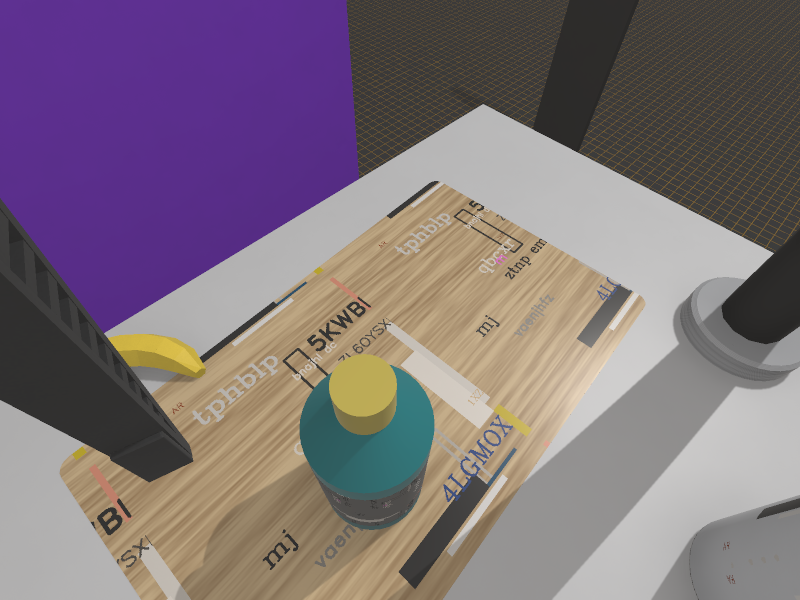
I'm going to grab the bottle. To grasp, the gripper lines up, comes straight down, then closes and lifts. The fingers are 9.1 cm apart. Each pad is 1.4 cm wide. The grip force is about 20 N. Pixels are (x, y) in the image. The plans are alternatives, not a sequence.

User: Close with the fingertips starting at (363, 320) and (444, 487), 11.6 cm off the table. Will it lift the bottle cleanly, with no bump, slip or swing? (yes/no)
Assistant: no

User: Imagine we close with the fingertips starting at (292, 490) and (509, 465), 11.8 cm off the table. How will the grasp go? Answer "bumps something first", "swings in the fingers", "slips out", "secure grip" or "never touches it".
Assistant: never touches it

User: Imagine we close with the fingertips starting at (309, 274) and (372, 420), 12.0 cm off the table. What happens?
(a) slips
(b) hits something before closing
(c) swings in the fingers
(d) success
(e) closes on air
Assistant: b
